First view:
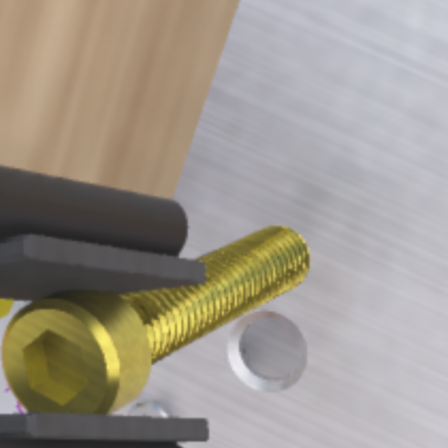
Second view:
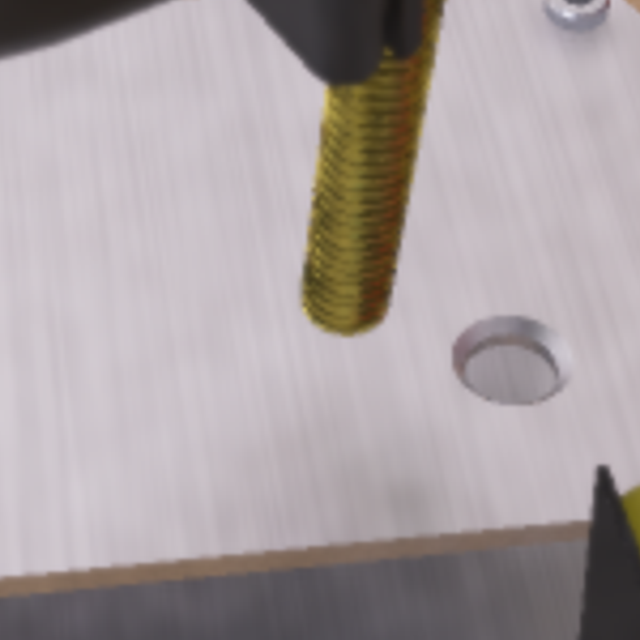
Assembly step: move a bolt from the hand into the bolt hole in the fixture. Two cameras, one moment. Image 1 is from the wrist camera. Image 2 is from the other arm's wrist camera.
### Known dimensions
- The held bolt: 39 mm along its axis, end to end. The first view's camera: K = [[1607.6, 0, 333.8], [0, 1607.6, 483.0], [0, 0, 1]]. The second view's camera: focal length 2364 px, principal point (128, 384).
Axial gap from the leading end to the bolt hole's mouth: 7.8 mm
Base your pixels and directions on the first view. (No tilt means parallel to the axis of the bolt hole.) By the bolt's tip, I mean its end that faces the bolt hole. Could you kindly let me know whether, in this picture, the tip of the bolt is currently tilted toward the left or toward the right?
The tip is tilted toward the right.
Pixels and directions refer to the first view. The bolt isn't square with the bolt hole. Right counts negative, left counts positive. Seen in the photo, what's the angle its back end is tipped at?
6°
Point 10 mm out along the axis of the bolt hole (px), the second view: (526, 256)
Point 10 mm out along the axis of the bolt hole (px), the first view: (234, 379)
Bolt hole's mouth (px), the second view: (512, 359)
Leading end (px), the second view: (344, 302)
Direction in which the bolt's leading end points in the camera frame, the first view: [0.37, -0.32, 0.88]
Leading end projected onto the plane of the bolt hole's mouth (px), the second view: (340, 380)
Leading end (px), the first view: (281, 257)
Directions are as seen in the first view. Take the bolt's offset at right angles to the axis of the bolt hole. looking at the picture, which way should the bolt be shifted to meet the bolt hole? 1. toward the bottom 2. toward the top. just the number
1
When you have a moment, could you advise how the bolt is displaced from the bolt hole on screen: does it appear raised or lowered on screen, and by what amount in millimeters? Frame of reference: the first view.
Raised, 11.1 mm
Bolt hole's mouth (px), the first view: (267, 351)
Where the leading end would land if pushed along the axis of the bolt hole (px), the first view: (305, 240)
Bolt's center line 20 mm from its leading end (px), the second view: (376, 92)
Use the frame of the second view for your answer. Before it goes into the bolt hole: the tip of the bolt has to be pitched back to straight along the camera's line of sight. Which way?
Toward the lens
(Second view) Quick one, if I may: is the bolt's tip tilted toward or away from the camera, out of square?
Away
